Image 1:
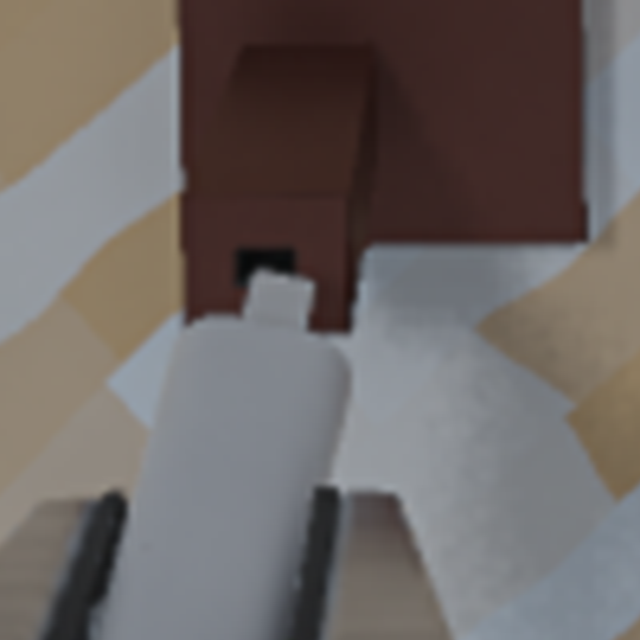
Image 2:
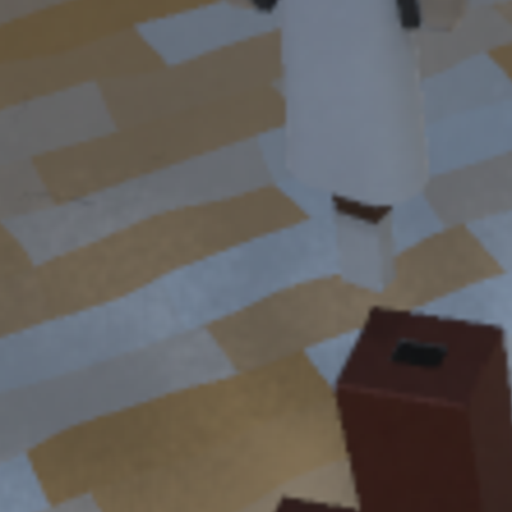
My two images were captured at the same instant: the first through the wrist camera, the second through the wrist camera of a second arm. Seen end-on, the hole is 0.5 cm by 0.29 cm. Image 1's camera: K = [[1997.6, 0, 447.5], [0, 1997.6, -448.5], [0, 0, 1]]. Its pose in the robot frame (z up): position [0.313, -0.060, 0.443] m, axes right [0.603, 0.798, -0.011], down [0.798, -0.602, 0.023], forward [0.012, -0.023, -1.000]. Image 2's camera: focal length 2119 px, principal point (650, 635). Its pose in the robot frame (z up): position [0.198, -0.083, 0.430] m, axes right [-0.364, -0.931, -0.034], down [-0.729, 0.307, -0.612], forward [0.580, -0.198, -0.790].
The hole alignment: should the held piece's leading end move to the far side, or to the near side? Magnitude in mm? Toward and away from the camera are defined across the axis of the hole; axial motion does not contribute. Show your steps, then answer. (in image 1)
Image 1: tip at (282, 291), hole at (265, 267)
Image 2: tip at (368, 280), hole at (418, 354)
Let g be the gap along the axis, d the offset away from image 1's camera, and s the offset to the right in image 1
s ≈ 1.8 mm
In image 1 it looks 1.3 mm out along the axis: 0.37 g + 0.93 d - 0.01 s = 1.3
In image 2 it looks 7.8 mm out along the axis: 0.72 g + 0.53 d + 0.45 s = 7.8
Solving: g = 12.3 mm, d = -3.5 mm
So: 3.5 mm to the far side
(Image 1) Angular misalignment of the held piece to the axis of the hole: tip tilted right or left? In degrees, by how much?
0°
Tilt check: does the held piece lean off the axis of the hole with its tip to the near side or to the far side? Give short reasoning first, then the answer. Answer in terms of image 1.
If it were straight, the held piece would be seen about 22° from end-on
It's seen about 29° from end-on
Its rear end leans 29 - 22 = 7° to the far side, so its tip points to the near side
So: Near side
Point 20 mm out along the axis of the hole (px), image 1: (237, 370)
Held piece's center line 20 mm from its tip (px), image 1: (245, 437)
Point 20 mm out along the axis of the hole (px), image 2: (393, 204)
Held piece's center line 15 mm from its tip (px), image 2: (357, 149)
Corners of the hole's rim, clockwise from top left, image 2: (400, 340), (446, 348), (437, 367), (391, 360)
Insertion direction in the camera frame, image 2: [0.03, 0.61, 0.79]
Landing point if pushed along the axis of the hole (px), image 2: (385, 369)
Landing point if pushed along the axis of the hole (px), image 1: (296, 233)
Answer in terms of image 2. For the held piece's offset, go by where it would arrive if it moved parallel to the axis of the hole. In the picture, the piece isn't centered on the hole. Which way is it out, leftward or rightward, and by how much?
Leftward, 3.6 mm
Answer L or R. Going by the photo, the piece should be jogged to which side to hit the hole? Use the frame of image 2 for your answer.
R
